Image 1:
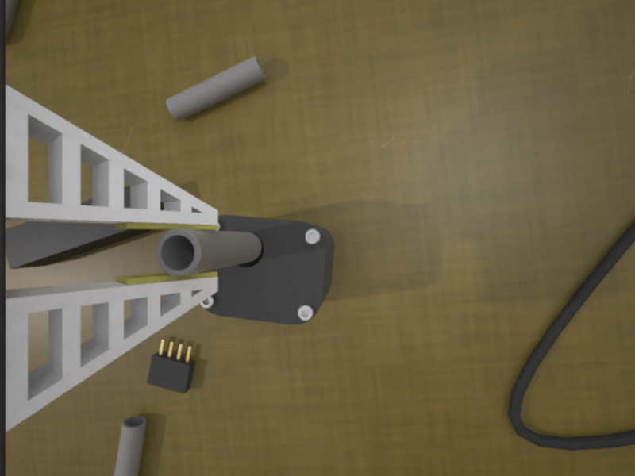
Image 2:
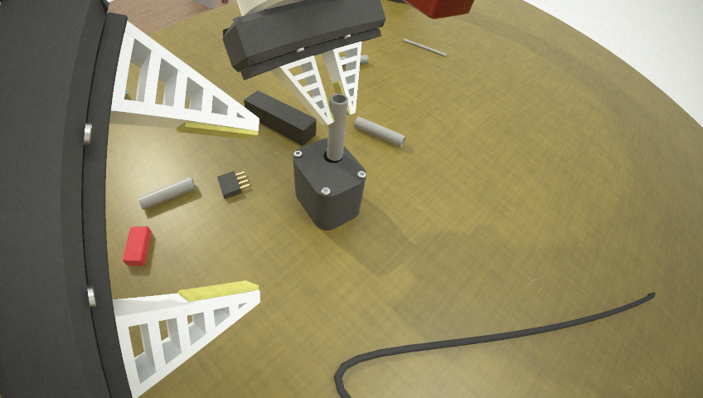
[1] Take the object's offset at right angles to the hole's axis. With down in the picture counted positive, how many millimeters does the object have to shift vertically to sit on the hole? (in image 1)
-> 0.9 mm
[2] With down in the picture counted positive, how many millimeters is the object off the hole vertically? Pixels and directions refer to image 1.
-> -0.9 mm
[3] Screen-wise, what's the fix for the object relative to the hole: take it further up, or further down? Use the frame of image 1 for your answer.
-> Take it further down on the screen.
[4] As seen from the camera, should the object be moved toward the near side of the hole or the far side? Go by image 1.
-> far
